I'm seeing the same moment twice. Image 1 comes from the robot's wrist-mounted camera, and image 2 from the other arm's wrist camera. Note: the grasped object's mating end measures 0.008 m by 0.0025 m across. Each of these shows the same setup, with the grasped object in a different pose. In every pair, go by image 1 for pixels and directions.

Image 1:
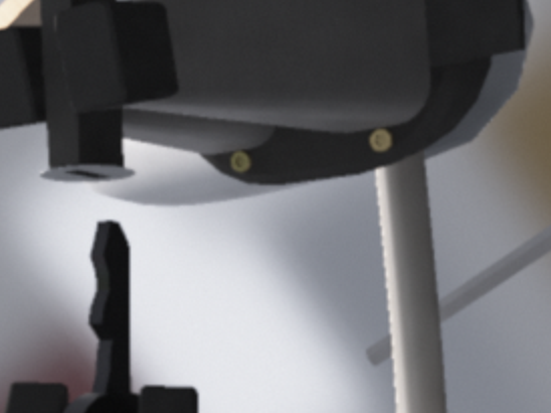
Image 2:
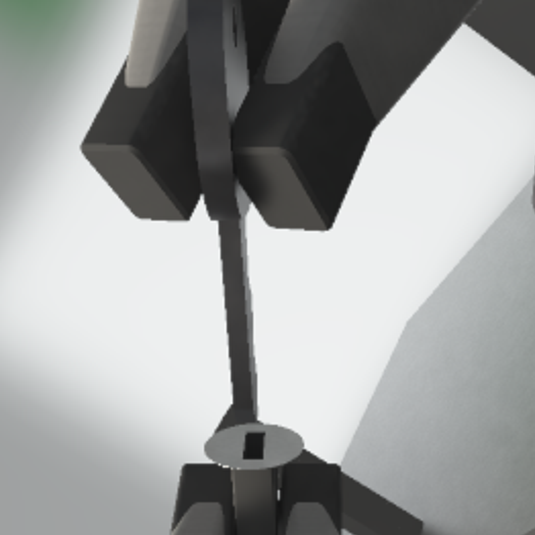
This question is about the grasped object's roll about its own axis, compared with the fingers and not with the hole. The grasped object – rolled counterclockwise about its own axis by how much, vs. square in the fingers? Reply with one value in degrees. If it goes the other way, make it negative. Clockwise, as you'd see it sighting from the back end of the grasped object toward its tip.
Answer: 30
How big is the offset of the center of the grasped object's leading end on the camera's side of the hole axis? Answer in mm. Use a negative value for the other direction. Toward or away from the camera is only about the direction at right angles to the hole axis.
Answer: -4.0
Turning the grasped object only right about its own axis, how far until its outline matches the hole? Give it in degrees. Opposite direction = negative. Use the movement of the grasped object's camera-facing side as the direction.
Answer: -2
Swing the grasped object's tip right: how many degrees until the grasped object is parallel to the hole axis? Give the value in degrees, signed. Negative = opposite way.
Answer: -2

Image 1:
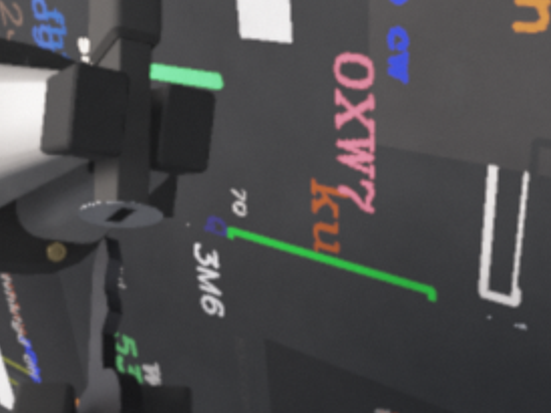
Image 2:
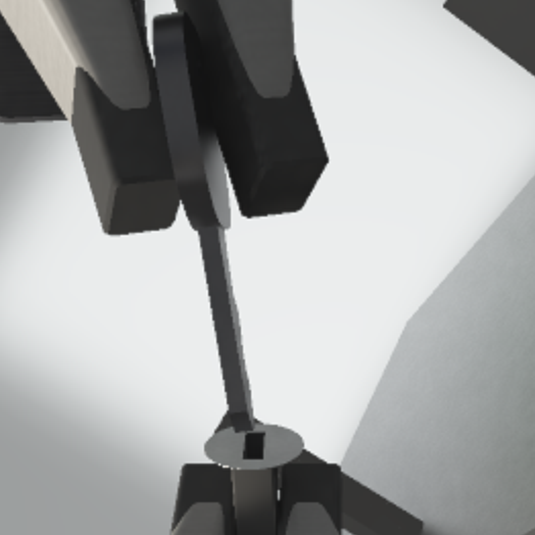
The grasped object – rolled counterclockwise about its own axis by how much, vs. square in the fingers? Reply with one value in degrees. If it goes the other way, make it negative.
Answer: -25
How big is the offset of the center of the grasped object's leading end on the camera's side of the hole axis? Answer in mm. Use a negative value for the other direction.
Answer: -2.5
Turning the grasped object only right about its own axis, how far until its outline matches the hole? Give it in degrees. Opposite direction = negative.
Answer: 0
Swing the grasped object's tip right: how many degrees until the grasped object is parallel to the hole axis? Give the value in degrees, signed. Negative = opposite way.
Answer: -1

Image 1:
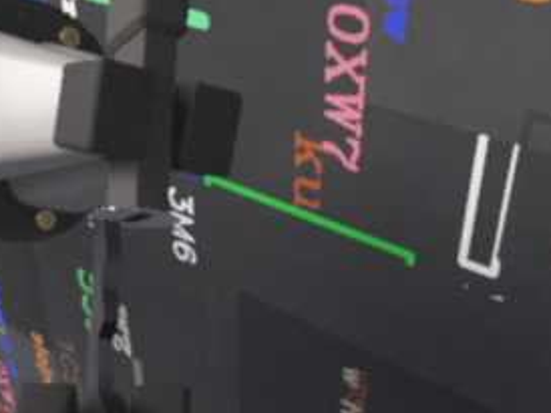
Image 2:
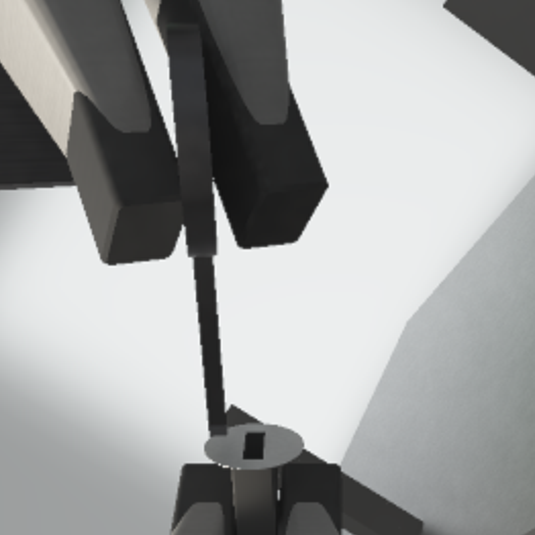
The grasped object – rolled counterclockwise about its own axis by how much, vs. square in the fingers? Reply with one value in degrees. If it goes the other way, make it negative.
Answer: -21
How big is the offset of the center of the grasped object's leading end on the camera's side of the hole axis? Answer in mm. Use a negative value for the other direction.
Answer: 3.3
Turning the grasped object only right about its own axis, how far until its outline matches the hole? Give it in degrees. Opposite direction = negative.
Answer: 7
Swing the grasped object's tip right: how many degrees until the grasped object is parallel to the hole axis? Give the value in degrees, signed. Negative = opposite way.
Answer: 0

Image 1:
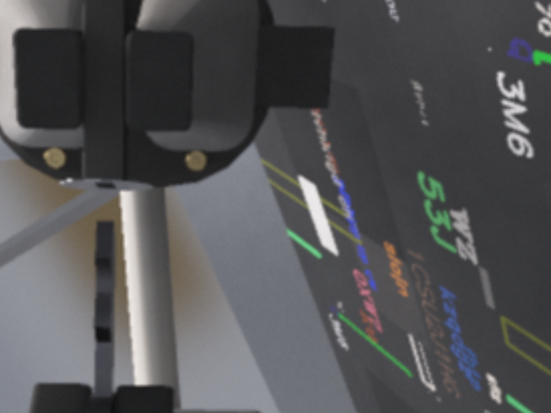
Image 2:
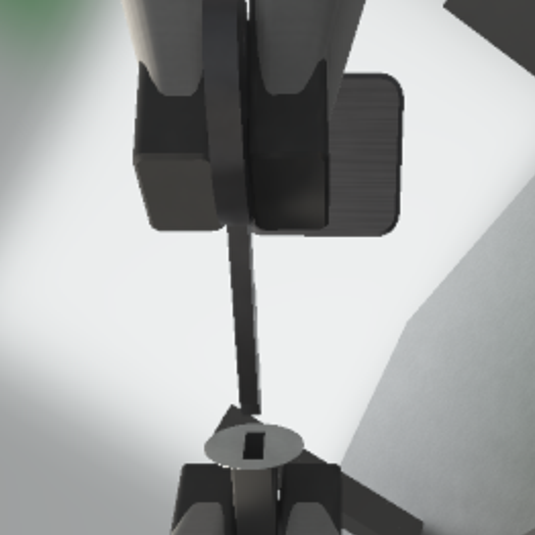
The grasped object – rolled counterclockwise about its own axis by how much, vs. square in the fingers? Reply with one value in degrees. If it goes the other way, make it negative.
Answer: 0
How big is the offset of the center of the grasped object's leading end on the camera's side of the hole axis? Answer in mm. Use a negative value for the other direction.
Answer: 0.0
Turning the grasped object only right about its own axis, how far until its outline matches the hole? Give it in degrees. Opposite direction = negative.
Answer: 0
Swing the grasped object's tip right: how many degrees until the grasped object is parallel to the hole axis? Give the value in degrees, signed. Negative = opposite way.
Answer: 0
